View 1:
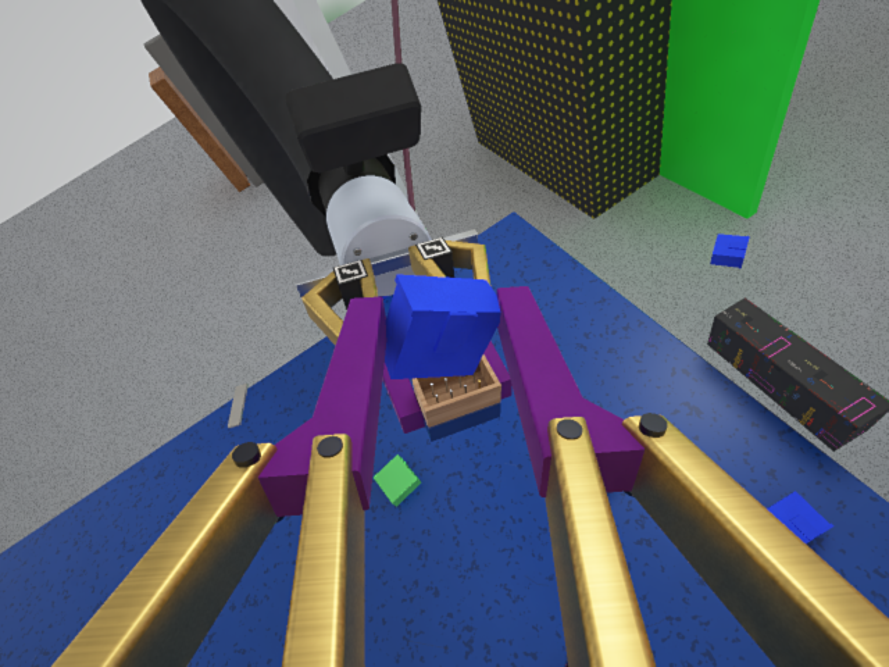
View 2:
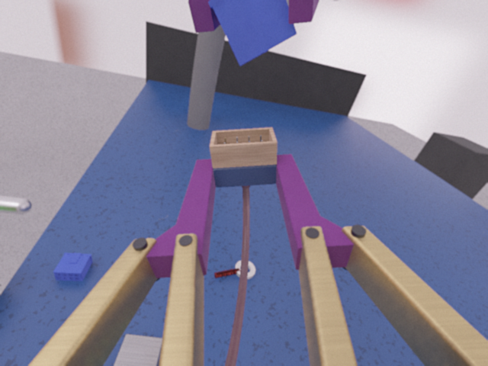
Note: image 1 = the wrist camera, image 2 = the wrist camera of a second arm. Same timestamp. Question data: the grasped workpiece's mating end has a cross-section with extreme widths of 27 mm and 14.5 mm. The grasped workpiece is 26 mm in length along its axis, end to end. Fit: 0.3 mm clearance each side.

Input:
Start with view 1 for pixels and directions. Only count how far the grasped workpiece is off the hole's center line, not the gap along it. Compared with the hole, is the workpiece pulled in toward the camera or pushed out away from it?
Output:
Pulled in

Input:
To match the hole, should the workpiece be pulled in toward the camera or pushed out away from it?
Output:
Pushed out

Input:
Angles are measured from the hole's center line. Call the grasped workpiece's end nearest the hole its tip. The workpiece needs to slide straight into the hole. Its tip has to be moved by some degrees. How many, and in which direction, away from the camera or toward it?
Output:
6 degrees, away from the camera.

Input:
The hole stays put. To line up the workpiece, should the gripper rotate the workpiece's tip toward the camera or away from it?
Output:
Rotate the tip 6° away from the camera.

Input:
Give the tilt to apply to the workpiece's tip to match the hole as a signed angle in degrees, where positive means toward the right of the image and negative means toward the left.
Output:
+23°

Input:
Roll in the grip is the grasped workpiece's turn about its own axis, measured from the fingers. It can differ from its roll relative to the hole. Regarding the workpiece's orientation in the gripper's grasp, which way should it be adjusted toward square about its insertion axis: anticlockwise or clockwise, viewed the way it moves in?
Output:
Clockwise

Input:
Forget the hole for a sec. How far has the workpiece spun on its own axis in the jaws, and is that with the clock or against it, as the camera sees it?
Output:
18 degrees against the clock

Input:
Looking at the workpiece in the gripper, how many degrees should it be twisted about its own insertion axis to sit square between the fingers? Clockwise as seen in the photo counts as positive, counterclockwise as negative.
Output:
18°

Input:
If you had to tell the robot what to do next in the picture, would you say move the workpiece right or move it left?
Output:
I'd say move it right.
